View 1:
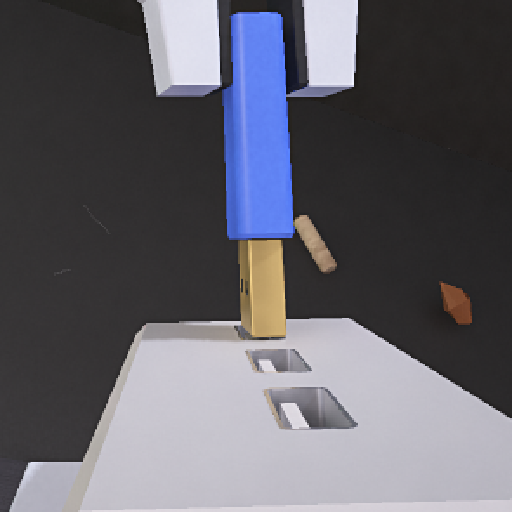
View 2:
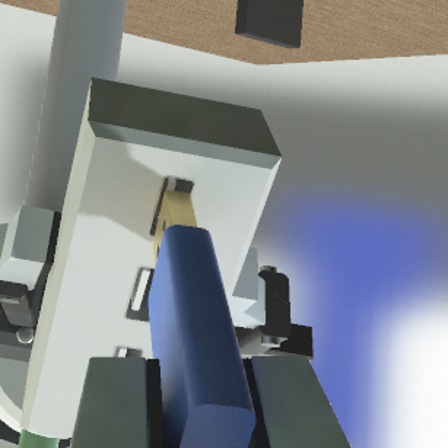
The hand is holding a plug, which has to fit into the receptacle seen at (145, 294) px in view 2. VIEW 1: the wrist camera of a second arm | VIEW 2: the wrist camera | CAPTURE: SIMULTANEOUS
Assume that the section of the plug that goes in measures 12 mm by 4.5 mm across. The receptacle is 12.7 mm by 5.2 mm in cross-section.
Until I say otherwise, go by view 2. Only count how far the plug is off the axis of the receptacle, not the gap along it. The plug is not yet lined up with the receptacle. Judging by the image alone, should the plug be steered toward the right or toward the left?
Toward the left
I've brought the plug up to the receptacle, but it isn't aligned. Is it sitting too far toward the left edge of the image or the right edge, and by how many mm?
The right edge, 5.7 mm
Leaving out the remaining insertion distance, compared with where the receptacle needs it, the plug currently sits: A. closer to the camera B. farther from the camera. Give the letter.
A
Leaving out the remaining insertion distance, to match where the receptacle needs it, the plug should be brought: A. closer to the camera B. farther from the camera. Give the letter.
B
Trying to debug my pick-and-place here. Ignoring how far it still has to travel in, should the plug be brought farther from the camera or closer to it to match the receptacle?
Farther
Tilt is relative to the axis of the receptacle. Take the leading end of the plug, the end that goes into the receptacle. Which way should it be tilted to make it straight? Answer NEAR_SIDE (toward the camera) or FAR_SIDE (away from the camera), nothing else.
NEAR_SIDE
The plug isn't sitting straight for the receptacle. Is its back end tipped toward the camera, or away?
Toward
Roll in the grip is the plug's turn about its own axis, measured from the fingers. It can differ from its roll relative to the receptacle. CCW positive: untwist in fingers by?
+11°
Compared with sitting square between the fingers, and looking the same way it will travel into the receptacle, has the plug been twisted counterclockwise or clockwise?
clockwise
